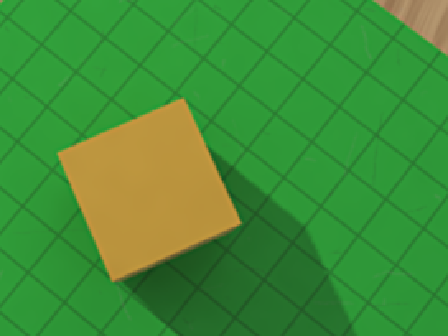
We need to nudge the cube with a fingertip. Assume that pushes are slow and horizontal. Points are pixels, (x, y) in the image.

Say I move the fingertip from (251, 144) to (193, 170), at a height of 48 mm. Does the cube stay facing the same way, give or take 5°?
Yes
